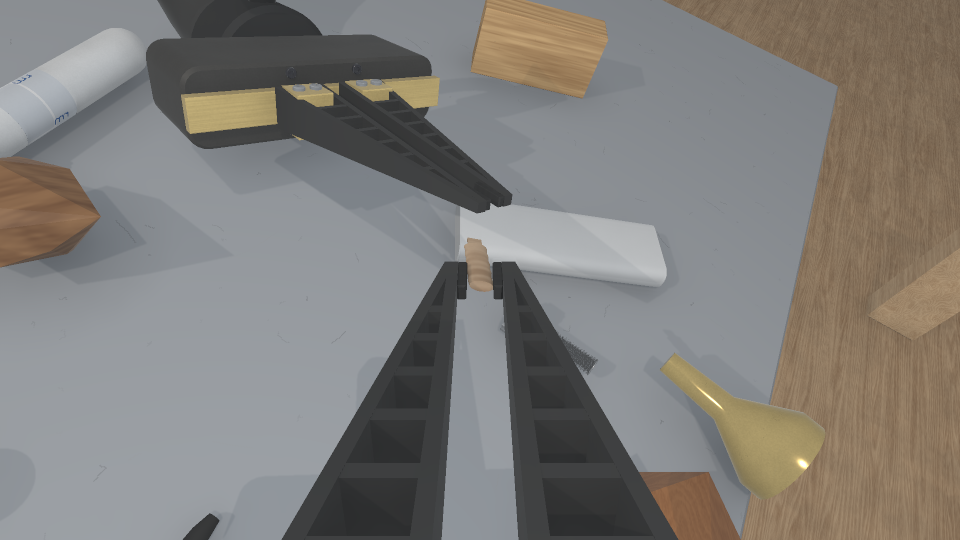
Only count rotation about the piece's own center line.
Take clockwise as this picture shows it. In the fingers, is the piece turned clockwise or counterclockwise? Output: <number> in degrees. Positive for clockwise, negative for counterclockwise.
13
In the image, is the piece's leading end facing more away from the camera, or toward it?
Away
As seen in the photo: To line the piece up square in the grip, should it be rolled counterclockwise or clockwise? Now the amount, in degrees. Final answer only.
Counterclockwise, 13°
